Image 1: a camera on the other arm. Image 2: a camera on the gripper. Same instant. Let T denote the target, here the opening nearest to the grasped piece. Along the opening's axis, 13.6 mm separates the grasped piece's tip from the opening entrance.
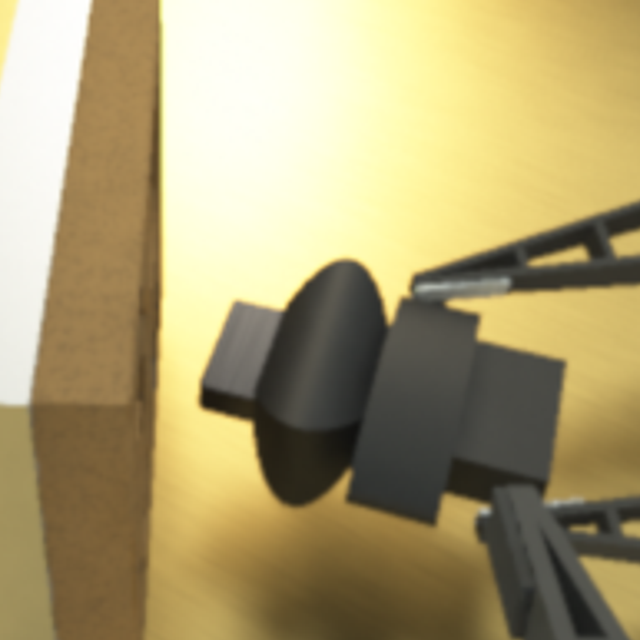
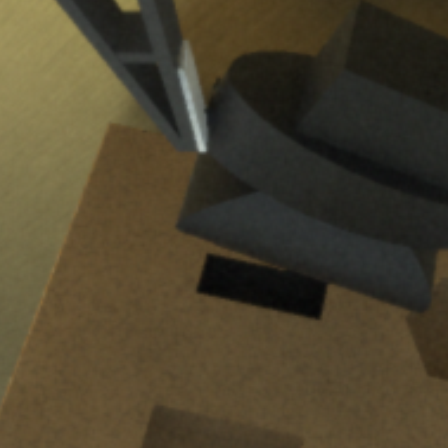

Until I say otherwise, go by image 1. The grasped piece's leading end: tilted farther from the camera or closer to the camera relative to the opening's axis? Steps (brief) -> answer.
If it were straight, the grasped piece would be seen about 91° from end-on
It's seen about 80° from end-on
Its rear end leans 91 - 80 = 11° closer to the camera, so its leading end points farther from the camera
Answer: Farther

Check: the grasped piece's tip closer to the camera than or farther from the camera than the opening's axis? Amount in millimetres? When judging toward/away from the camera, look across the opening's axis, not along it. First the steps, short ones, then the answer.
Image 1: leading end at (215, 351), opening at (155, 335)
Image 2: leading end at (276, 246), opening at (263, 286)
Let g be the gap along the axis, d the offset away from image 1's camera, and s the offset downward in image 1
s ≈ 3.2 mm
In image 1 it looks 13.6 mm out along the axis: 1.0 g + 0.03 d = 13.6
In image 2 it looks 8.5 mm out along the axis: 0.39 g + 0.74 d + 0.54 s = 8.5
Solving: g = 13.5 mm, d = 2.0 mm
Answer: Farther, 2.0 mm

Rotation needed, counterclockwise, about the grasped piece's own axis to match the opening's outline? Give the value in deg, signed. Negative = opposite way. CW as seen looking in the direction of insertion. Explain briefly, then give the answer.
Across its leading end, its midline runs from (198, 394) to (231, 311)
Matched to the opening, that would run from (198, 393) to (231, 312)
So it's rolled about 1° counterclockwise
Answer: -1

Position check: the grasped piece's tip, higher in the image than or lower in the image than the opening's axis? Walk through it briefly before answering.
Leading end at (215, 351), opening at (155, 335)
Gap along the axis ≈ 13.6 mm
Pushed straight in, it lands at (155, 350)
Its miss has a component of 14.2 px down in the image
Scale that way ≈ 4.46 px/mm
Offset = 14.2 / 4.46 = 3.2 mm
Answer: Lower

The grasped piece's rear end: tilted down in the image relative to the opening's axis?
Yes

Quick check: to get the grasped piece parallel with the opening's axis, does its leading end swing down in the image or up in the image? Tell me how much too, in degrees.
Down, 12°

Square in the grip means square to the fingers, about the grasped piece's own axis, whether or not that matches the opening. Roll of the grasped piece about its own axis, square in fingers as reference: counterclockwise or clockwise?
Clockwise
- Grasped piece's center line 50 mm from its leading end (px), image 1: (435, 407)
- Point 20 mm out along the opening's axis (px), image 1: (244, 338)
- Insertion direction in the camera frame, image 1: [-1.00, -0.03, 0.02]
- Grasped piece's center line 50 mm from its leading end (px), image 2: (378, 146)
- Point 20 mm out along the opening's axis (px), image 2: (269, 247)
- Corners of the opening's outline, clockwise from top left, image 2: (207, 252), (329, 280), (320, 320), (195, 292)
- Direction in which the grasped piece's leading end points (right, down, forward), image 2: [-0.42, 0.42, 0.80]
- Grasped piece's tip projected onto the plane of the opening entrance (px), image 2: (271, 272)
